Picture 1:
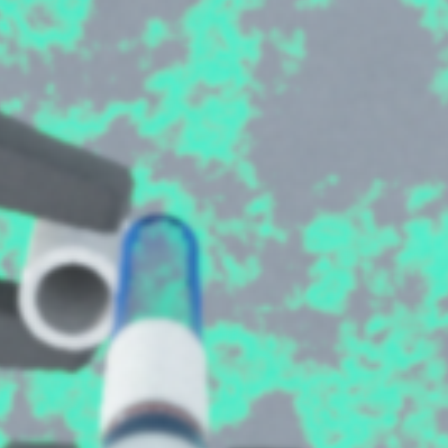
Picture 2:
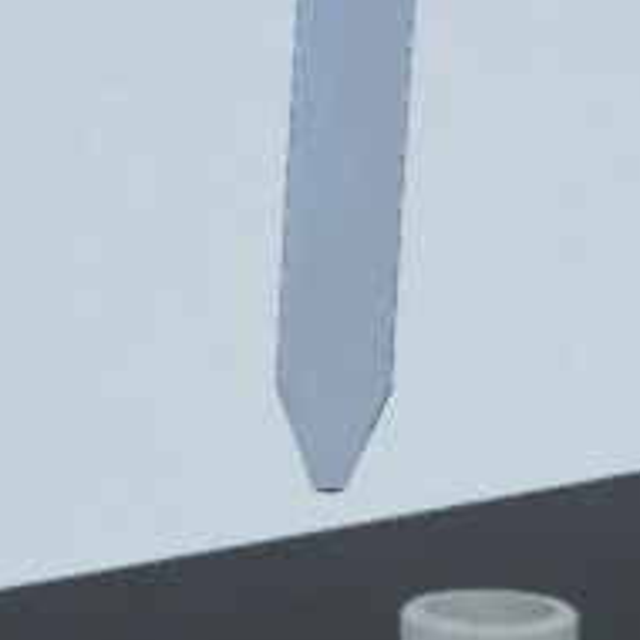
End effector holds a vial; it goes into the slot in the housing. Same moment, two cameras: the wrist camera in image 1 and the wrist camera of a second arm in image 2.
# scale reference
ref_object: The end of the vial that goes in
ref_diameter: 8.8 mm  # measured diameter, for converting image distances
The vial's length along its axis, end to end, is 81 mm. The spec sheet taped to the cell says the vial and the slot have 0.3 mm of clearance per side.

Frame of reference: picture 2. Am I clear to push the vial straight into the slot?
No. Shift the vial 12.1 mm right and 8.6 mm closer to the camera. Then slide it straight in.
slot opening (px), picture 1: (73, 299)
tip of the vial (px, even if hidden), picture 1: (160, 229)
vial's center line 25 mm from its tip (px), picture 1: (158, 306)
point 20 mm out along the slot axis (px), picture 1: (66, 358)
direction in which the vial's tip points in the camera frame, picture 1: [-0.01, -0.27, 0.96]
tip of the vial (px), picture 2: (328, 490)
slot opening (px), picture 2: (490, 608)
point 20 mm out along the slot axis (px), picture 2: (498, 328)
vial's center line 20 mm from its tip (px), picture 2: (342, 225)
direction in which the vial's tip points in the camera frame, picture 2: [-0.06, 0.99, 0.14]
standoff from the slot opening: 6.9 mm
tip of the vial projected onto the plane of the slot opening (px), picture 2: (327, 579)
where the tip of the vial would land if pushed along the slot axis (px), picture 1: (160, 212)
